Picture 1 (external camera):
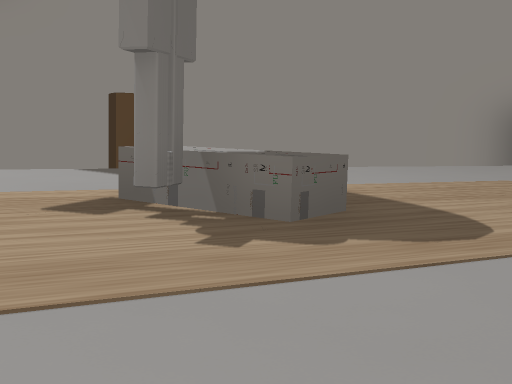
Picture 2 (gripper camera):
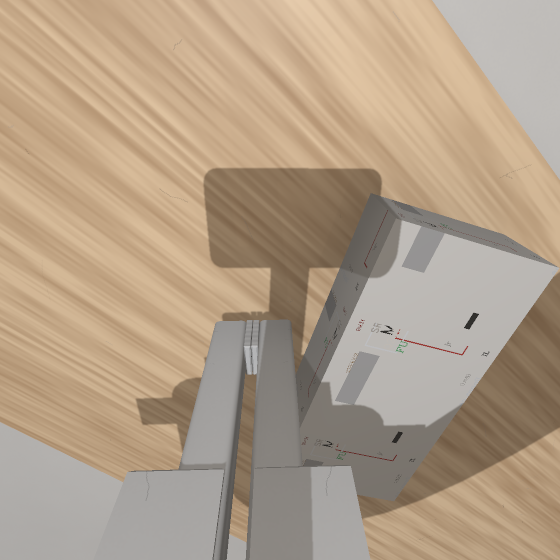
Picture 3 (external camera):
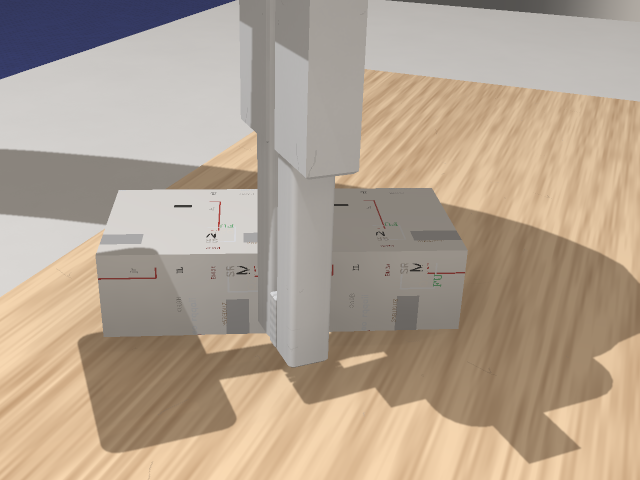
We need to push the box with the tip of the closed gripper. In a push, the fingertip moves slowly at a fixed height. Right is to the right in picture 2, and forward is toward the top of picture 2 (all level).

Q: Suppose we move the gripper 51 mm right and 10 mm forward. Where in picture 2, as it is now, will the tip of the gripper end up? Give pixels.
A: (384, 310)

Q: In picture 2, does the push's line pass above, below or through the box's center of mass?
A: Above it

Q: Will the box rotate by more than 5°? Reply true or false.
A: true
